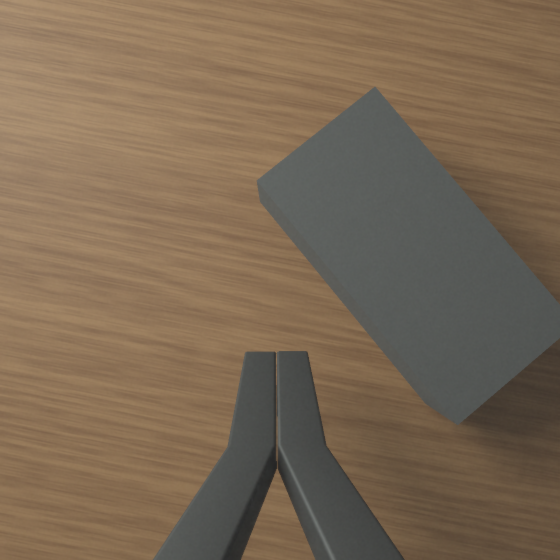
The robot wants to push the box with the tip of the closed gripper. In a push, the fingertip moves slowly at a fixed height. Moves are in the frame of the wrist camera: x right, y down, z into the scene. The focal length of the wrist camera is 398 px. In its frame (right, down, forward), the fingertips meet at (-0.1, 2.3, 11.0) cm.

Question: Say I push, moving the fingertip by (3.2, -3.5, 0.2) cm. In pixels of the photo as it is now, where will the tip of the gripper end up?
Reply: (389, 239)

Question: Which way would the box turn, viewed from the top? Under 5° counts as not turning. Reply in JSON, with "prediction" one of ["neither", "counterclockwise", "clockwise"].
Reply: {"prediction": "clockwise"}
